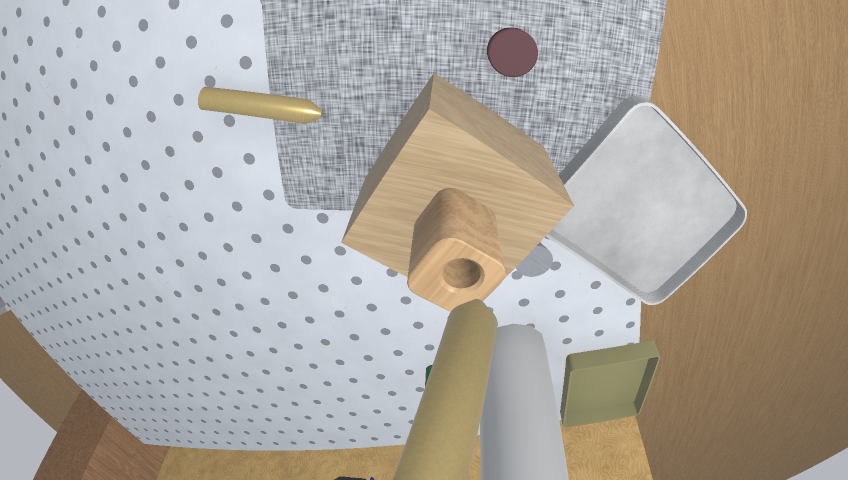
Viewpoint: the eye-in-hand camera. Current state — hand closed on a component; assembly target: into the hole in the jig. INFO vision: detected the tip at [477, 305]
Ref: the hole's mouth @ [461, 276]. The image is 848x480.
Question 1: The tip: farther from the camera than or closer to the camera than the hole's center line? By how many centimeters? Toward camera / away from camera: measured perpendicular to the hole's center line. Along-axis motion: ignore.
Closer, 1.9 cm

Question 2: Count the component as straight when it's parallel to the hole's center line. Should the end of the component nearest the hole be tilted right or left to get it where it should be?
left

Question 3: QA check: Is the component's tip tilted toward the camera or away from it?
The tip is tilted 6.8° away from the camera.

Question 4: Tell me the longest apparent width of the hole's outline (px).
38 px

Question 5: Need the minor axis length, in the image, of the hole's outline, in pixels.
29 px

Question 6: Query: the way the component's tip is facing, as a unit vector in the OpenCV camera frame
[0.25, -0.47, 0.85]

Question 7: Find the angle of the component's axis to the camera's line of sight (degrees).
38.0°

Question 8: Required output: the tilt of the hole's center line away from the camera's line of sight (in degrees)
39.8°

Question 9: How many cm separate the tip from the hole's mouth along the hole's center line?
4.1 cm

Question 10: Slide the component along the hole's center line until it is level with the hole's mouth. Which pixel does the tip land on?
[472, 246]

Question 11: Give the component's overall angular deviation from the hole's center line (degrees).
12.8°
